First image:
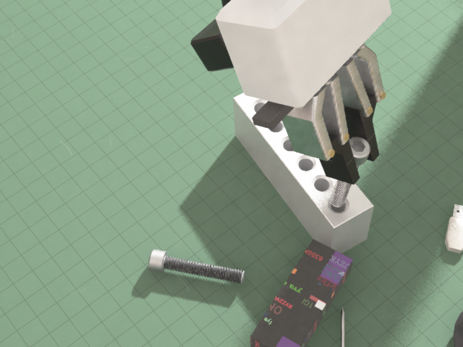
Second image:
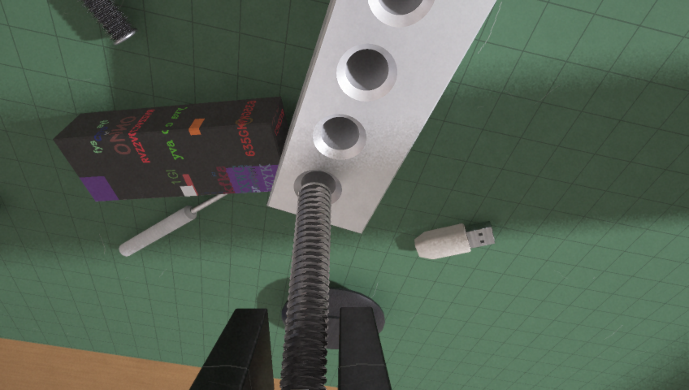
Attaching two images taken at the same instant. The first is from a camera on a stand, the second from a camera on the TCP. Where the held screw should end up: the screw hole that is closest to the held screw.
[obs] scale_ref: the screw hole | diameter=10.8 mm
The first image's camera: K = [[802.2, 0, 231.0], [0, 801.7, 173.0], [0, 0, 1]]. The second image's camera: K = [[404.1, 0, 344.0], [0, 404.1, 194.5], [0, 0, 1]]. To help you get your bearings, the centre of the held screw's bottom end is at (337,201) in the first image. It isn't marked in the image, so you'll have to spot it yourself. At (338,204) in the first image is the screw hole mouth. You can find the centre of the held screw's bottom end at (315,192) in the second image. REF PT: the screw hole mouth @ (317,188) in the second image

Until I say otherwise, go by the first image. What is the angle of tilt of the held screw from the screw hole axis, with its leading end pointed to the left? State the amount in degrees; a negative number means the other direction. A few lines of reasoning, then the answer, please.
Leading end at (337,201)
50 mm back along its center line: (352,161)
If it were straight, that would be at (342,160)
The difference has a component of 9.6 px to the right
At about 1.62 px/mm, that's 9.6 / 1.62 = 5.9 mm
Its tail end leans asin(5.9 / 50) = 7° that way, so its leading end points to the left
Final answer: 7
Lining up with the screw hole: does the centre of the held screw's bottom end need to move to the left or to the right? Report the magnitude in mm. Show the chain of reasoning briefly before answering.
Leading end at (337,201), screw hole at (338,204)
Gap along the axis ≈ 3.2 mm
Pushed straight in, it lands at (336,203)
Its miss has a component of 1.8 px to the left
Scale that way ≈ 1.48 px/mm
Offset = 1.8 / 1.48 = 1.2 mm
Final answer: Right, 1.2 mm
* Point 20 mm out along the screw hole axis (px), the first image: (340,188)
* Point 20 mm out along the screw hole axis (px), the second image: (310,236)
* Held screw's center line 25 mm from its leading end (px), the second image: (310,263)
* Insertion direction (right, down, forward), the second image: [0.05, -0.65, 0.76]
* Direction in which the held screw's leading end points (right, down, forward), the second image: [-0.01, -0.73, 0.68]
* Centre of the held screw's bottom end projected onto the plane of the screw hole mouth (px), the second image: (316,186)
